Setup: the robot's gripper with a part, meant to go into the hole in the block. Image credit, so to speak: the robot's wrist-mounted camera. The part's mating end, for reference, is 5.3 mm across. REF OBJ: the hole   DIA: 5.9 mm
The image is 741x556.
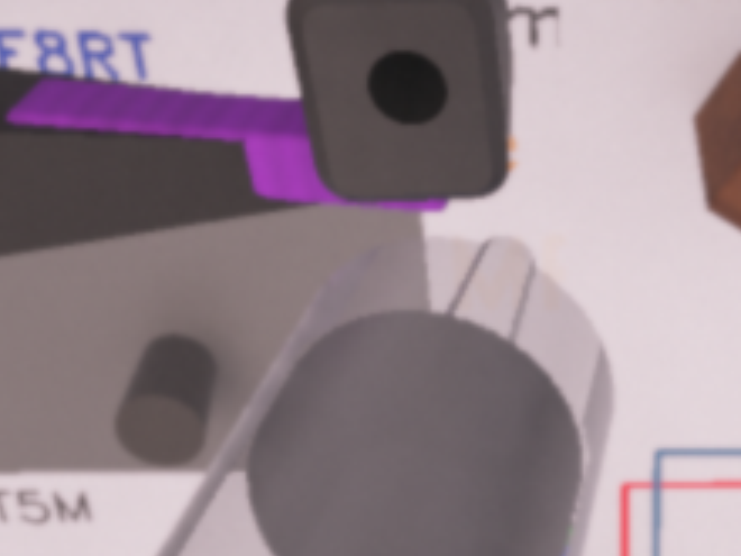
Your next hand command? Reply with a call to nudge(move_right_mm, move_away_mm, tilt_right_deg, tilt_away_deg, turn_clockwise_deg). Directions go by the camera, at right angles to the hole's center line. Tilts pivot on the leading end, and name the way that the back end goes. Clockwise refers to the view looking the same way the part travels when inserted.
nudge(-8.0, -4.2, 9, 6, 0)
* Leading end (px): (506, 263)
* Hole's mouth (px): (407, 88)
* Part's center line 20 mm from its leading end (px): (455, 391)
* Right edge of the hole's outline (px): (447, 94)
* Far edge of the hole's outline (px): (405, 124)
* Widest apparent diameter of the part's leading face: 61 px
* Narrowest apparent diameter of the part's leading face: 54 px
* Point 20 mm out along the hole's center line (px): (389, 220)
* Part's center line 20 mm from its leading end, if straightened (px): (500, 430)
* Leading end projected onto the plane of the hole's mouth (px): (509, 155)
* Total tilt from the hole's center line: 11 degrees
